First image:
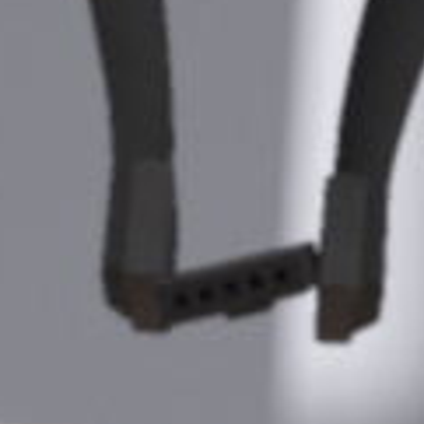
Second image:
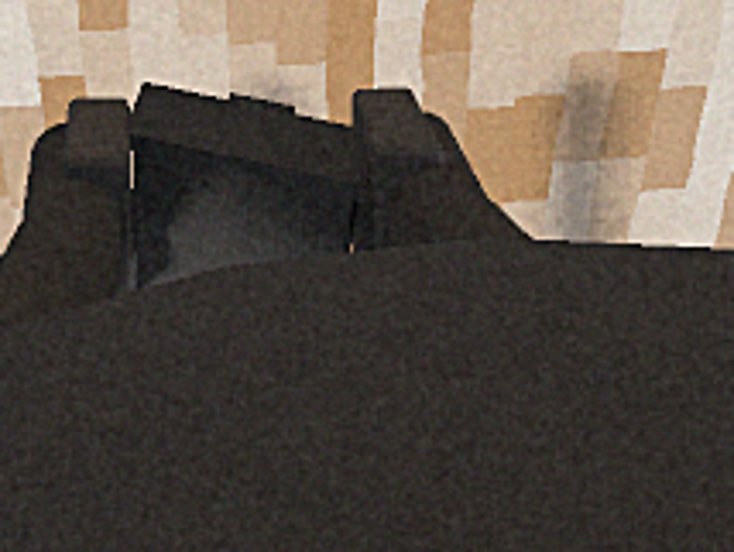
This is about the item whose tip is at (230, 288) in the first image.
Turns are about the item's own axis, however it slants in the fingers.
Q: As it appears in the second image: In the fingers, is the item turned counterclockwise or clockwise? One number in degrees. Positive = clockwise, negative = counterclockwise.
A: 17.1
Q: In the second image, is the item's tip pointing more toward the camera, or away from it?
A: Away
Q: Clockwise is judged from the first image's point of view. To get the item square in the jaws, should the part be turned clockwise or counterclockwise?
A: Clockwise
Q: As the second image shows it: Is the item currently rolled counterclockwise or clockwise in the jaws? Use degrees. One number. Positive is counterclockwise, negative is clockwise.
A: -17.1
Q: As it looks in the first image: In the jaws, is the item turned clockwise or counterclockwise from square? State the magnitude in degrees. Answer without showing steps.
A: 17.1 degrees counterclockwise
